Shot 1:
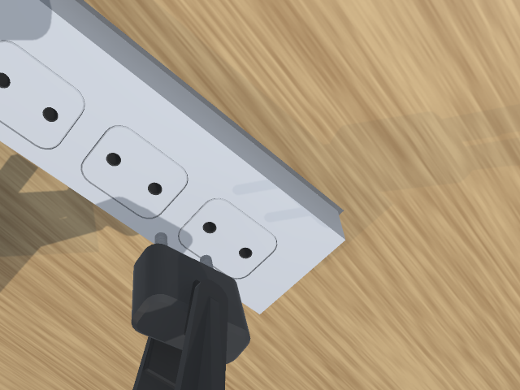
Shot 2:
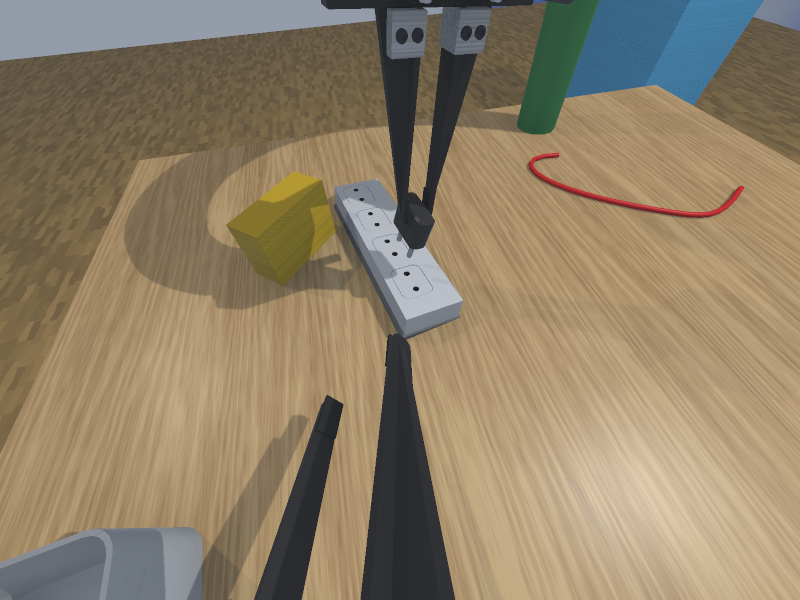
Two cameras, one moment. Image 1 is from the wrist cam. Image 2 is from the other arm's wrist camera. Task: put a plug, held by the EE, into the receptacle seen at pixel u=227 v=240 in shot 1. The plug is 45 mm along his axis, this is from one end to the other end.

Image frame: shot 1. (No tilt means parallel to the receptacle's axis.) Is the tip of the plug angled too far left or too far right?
Too far left
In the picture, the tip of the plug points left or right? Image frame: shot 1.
left
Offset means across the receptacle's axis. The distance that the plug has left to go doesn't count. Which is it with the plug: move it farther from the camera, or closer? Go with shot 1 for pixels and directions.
Move it farther from the camera, 9.3 mm.
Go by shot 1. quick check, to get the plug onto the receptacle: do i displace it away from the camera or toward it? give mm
away from the camera, 9.3 mm
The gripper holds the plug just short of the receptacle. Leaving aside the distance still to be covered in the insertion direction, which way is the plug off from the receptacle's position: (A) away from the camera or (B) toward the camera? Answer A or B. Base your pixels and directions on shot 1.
B
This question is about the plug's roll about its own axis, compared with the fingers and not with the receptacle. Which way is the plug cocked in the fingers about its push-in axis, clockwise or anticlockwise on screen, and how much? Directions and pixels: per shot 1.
anticlockwise, 3°
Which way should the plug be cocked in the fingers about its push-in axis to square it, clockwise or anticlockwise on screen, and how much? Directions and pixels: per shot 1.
clockwise, 3°
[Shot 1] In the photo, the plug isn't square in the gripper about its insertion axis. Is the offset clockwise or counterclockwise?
Counterclockwise
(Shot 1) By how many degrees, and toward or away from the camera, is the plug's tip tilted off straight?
3 degrees, away from the camera.
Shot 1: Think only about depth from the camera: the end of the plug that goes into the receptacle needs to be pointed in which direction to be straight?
Toward the camera
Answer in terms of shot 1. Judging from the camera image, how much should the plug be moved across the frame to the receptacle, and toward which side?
16.2 mm toward the right
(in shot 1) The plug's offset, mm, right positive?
-16.2 mm
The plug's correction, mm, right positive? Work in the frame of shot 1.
16.2 mm
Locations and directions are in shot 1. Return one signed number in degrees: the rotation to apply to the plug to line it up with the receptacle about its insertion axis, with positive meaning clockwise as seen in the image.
4
